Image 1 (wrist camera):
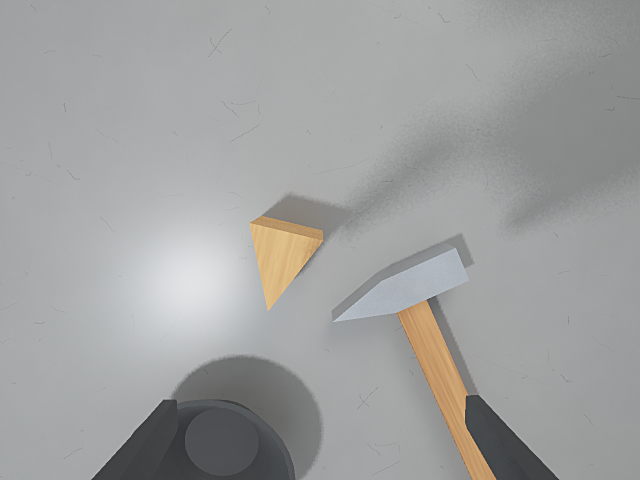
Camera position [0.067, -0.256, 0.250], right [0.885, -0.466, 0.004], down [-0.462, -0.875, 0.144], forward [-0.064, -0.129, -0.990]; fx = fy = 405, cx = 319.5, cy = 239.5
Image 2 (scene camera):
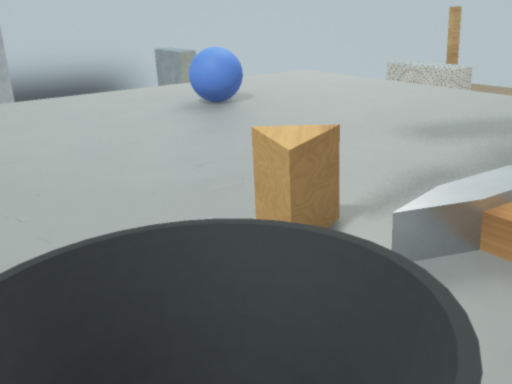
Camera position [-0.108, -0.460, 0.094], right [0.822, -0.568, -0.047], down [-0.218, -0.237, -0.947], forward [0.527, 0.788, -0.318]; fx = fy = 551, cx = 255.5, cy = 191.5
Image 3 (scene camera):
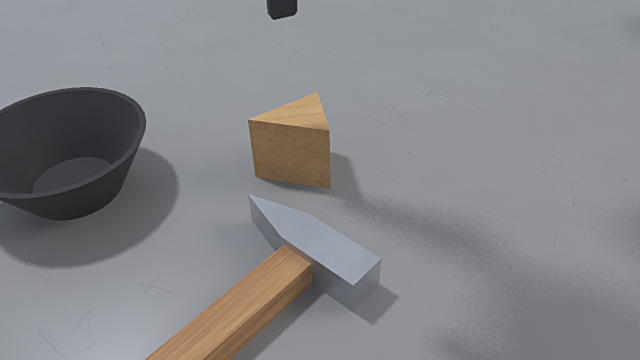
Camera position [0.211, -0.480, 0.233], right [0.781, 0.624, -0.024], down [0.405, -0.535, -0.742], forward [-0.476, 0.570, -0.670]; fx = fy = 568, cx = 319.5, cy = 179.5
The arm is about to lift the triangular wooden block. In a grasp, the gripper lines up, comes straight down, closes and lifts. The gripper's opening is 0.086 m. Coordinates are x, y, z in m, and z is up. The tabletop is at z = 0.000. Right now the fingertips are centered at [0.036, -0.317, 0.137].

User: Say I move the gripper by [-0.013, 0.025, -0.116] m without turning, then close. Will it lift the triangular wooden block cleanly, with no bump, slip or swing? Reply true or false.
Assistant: true

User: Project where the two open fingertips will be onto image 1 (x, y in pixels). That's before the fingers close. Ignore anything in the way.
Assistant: [204, 272] and [353, 270]

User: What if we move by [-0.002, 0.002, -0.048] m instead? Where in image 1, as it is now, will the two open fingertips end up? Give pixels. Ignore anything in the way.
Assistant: [210, 345] and [418, 342]

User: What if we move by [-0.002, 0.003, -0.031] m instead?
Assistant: [197, 361] and [427, 358]
